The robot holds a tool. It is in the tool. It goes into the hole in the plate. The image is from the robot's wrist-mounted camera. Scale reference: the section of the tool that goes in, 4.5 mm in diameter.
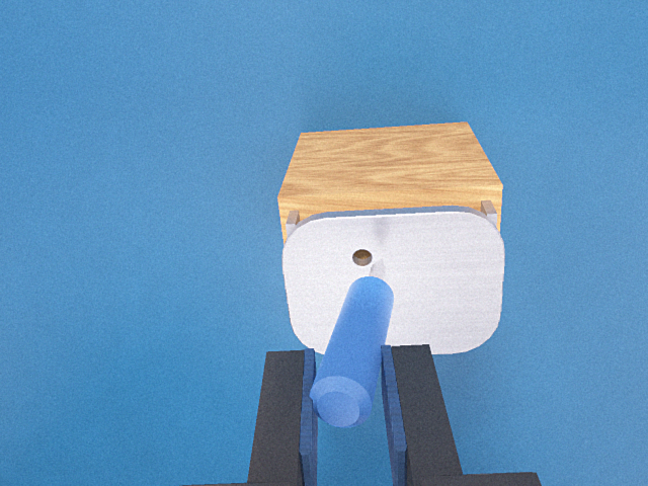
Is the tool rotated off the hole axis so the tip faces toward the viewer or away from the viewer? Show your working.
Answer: Tip at [381, 259]
50 mm back along its center line: [353, 355]
If it were straight, that would be at [386, 371]
The difference has a component of 14.4 px toward the viewer
At about 3.61 px/mm, that's 14.4 / 3.61 = 4.0 mm
Its tail end leans asin(4.0 / 50) = 5° that way, so its tip points away from the viewer
So: Away
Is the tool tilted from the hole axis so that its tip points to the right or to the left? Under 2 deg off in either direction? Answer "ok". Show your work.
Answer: Tip at [381, 259]
50 mm back along its center line: [353, 355]
If it were straight, that would be at [386, 371]
The difference has a component of 32.1 px to the left
At about 4.6 px/mm, that's 32.1 / 4.6 = 7.0 mm
Its tail end leans asin(7.0 / 50) = 8° that way, so its tip points to the right
So: Right
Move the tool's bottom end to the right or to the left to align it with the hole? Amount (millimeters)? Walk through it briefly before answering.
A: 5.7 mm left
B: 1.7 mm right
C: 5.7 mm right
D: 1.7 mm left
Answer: Tip at [381, 259], hole at [362, 258]
Gap along the axis ≈ 3.5 mm
Pushed straight in, it lands at [381, 254]
Its miss has a component of 19.0 px to the right
Scale that way ≈ 3.31 px/mm
Offset = 19.0 / 3.31 = 5.7 mm
So: A
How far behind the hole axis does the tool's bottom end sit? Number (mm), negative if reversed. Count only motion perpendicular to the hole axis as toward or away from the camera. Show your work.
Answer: Tip at [381, 259], hole at [362, 258]
Gap along the axis ≈ 3.5 mm
Pushed straight in, it lands at [381, 254]
Its miss has a component of 4.0 px toward the viewer
Scale that way ≈ 2.89 px/mm
Offset = 4.0 / 2.89 = 1.4 mm
So: -1.4
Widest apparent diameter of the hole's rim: 19 px
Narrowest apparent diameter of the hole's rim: 17 px
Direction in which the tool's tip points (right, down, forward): [0.21, -0.39, 0.90]
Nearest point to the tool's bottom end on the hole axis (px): [362, 264]
